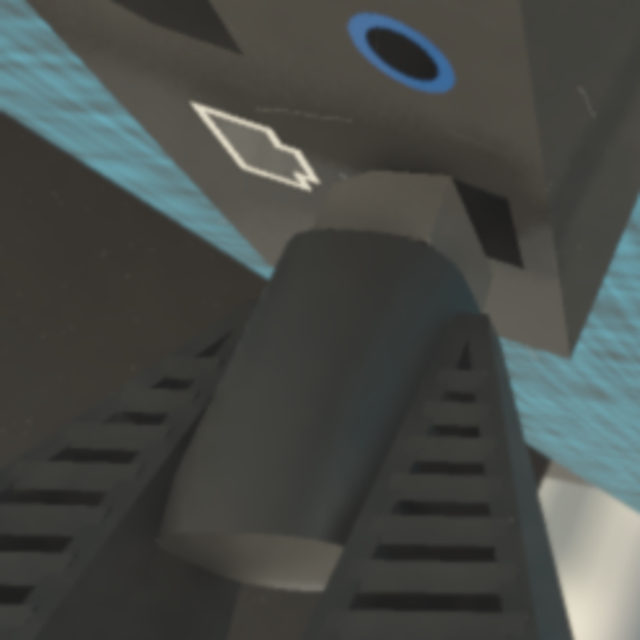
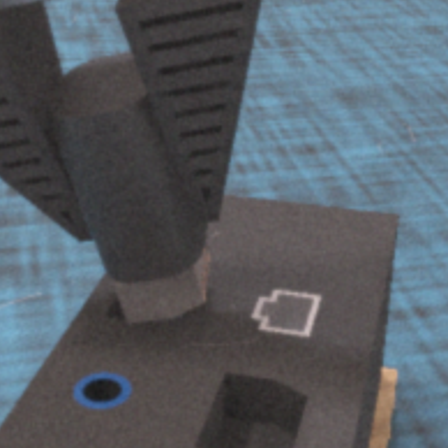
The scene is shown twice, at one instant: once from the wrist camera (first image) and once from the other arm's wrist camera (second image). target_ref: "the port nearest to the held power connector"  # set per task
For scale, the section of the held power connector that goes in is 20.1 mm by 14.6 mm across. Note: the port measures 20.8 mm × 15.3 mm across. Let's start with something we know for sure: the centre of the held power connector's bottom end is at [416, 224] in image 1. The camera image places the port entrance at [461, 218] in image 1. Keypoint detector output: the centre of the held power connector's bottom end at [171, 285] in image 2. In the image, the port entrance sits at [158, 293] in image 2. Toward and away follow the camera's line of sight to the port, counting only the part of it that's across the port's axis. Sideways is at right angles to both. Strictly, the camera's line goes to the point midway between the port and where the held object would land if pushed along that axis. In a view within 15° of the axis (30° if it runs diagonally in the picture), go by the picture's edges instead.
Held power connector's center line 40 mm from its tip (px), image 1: [305, 524]
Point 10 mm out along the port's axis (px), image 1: [427, 280]
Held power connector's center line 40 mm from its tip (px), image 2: [111, 104]
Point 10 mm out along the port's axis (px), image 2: [156, 249]
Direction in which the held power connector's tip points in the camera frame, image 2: [0.23, 0.78, 0.58]
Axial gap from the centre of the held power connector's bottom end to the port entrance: 4 mm
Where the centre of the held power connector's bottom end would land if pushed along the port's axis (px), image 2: [171, 303]
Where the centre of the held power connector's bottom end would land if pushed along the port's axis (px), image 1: [430, 199]
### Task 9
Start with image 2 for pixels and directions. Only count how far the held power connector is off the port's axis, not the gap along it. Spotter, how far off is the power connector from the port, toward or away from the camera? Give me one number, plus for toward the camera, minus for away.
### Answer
+4 mm
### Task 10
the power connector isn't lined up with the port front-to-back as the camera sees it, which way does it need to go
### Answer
back, away from the camera
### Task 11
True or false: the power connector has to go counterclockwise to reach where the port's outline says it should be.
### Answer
False.
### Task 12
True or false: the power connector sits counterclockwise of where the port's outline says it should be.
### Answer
True.
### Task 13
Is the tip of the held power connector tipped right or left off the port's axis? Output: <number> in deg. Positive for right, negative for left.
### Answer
14
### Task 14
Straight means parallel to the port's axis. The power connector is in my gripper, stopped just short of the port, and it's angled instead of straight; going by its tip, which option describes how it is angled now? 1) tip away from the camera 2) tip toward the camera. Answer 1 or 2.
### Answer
1
